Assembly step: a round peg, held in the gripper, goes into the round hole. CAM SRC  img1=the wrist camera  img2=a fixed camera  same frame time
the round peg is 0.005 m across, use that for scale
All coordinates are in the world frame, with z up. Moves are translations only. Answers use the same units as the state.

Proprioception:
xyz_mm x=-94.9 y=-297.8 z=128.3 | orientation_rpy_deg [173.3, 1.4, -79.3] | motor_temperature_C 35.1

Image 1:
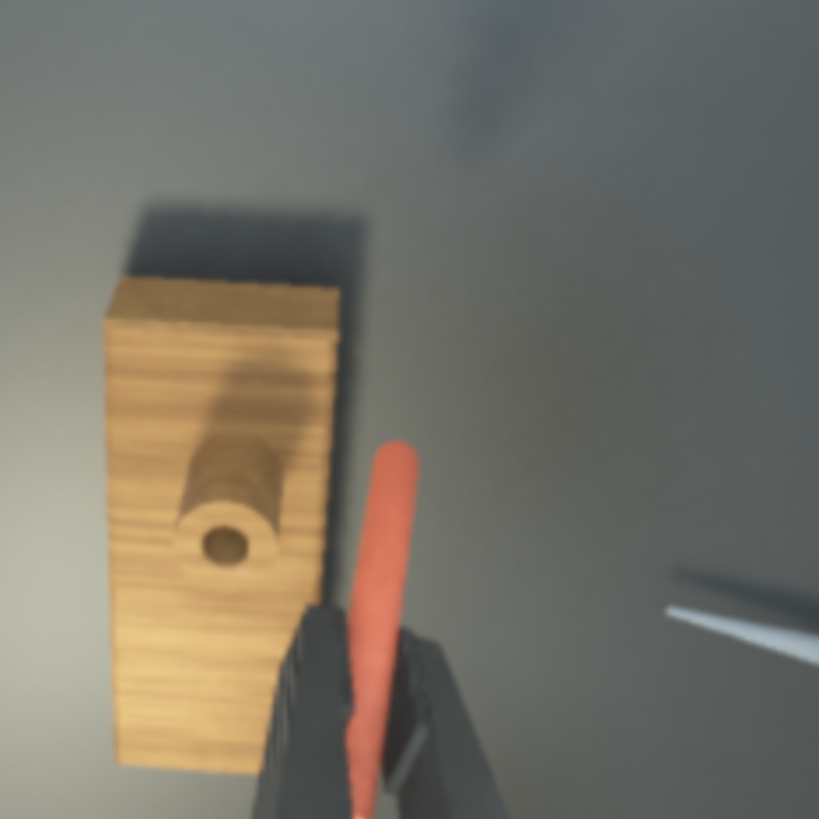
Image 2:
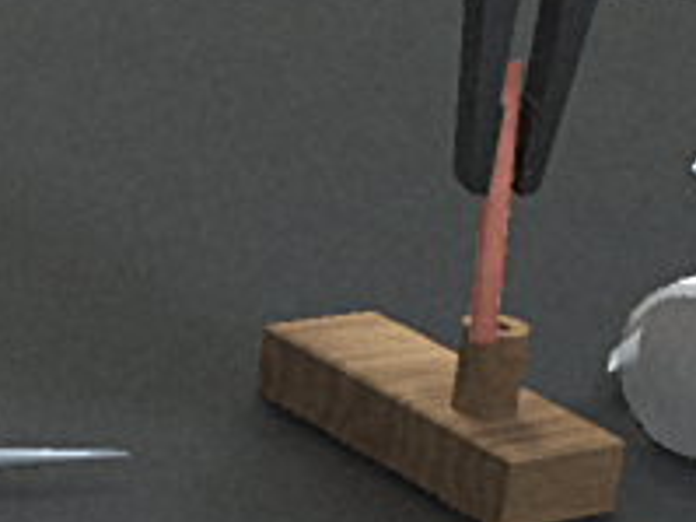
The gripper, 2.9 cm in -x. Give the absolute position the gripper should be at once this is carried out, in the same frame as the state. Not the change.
x=-123.9 y=-297.8 z=128.3
